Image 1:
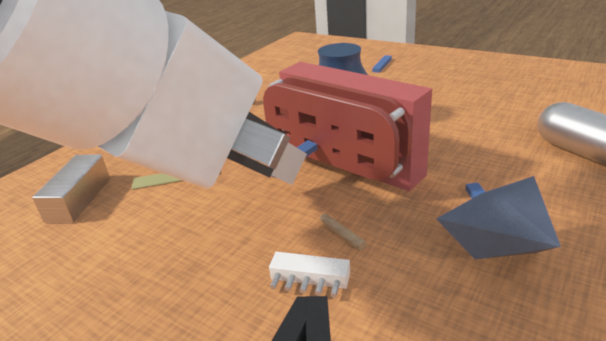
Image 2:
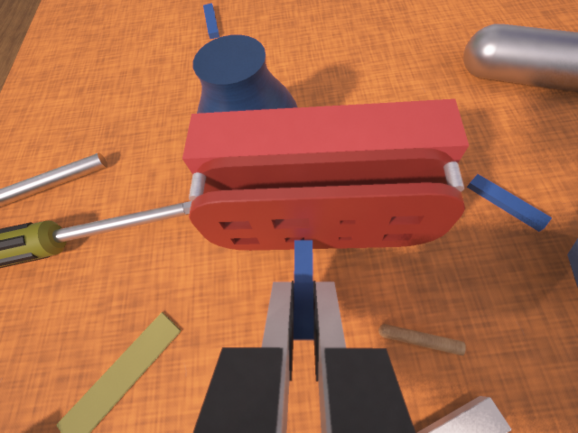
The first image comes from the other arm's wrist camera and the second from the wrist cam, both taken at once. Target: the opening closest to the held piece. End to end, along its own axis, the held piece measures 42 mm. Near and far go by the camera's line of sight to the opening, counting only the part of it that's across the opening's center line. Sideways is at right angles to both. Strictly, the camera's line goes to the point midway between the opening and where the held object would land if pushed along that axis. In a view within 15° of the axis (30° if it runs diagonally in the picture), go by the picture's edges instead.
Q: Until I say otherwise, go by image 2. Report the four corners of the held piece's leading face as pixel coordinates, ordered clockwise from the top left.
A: [294, 240], [312, 240], [312, 244], [294, 244]
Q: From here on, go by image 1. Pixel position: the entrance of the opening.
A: [309, 142]
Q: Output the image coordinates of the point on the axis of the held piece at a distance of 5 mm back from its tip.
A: [307, 148]
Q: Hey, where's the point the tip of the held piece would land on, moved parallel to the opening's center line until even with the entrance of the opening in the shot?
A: [313, 144]
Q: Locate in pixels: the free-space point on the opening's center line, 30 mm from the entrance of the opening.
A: [279, 161]
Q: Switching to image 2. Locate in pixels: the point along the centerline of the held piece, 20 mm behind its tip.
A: [303, 285]
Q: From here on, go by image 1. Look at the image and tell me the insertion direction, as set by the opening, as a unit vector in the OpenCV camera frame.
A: [0.64, -0.45, 0.62]
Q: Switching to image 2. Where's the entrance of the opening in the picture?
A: [294, 240]
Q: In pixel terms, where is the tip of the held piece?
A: [303, 242]
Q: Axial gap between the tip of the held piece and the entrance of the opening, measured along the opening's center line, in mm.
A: 1 mm
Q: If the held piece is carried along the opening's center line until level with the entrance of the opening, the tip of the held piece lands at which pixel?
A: [303, 239]
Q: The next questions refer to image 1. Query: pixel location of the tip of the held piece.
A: [312, 144]
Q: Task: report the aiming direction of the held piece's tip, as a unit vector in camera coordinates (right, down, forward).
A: [0.64, -0.45, 0.62]
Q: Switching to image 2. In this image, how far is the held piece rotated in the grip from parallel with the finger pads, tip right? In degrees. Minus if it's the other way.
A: 0
